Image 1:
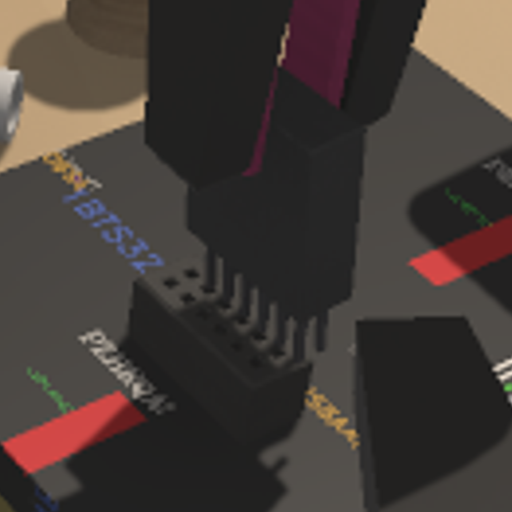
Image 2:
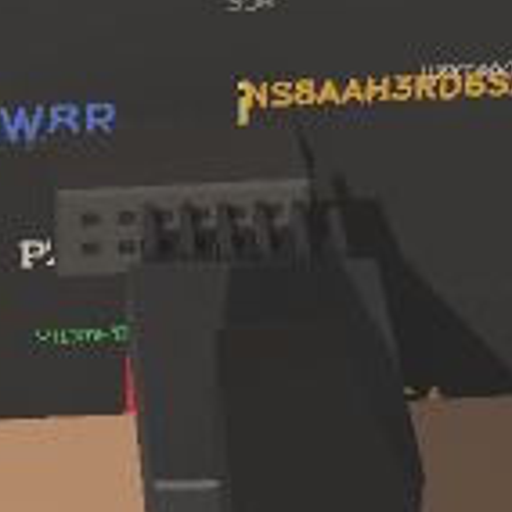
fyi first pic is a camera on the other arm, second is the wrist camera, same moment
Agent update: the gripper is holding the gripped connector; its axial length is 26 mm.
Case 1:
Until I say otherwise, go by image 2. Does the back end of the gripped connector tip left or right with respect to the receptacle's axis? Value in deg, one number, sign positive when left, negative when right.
3.7
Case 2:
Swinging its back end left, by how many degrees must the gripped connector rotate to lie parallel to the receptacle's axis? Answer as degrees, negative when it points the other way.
-3.7
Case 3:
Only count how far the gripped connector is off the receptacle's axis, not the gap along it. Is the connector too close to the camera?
Yes.
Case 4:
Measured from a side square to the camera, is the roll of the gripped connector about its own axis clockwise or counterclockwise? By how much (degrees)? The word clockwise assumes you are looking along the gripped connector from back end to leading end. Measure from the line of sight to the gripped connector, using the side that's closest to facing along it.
clockwise, 9.7 deg
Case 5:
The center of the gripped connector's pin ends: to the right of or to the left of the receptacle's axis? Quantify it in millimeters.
right, 3.8 mm
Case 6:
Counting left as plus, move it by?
3.8 mm
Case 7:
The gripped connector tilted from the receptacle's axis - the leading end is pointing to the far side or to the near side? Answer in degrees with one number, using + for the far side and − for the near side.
-4.6
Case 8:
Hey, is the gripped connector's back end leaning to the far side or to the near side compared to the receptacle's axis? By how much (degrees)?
far side, 4.6 deg
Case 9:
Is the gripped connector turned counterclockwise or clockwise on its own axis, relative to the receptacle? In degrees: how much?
clockwise, 0.6 deg
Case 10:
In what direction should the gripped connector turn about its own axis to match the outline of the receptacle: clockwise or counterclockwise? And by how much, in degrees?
counterclockwise, 0.6 deg
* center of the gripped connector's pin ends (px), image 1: (264, 316)
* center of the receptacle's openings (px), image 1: (223, 316)
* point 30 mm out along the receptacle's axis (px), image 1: (268, 55)
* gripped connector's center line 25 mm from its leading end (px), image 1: (276, 101)
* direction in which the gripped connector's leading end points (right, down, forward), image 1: [0.03, 0.80, 0.60]
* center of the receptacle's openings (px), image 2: (182, 231)
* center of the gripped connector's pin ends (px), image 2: (238, 227)
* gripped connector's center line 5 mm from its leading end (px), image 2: (246, 277)
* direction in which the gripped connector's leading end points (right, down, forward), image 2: [0.02, -0.56, 0.83]
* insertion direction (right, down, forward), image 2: [-0.02, -0.47, 0.88]
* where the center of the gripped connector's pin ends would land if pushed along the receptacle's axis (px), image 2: (234, 209)
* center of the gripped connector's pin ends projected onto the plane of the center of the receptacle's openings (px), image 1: (261, 332)
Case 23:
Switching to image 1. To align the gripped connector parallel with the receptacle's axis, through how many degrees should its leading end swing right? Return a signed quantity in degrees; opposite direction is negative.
-5.5
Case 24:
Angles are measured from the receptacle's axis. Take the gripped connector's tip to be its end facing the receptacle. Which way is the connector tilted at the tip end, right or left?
Right
